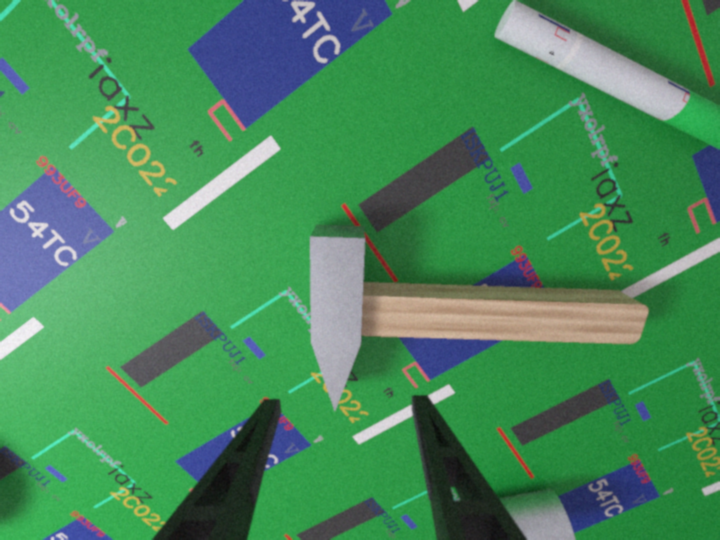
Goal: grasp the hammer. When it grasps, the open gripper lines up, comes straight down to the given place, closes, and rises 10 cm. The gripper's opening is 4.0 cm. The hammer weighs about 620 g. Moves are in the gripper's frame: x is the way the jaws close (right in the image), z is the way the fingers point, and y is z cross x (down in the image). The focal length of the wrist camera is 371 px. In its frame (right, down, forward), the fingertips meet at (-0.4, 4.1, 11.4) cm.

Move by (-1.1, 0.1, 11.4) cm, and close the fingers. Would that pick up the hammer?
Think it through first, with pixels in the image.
Open fingertips: (301, 277) and (368, 275)
Their height above the table: 1.0 cm
Way in: clear.
The fingers overlap it by 1.9 cm from their tips.
Width at the pads: 2.8 cm
Once gripped, the pads press on it head-on.
Weight: about 620 g
Center of mass: (352, 304), 1.8 cm horizontally from the middle of where it's gripped
The pads can hold that.
Answer: Yes.
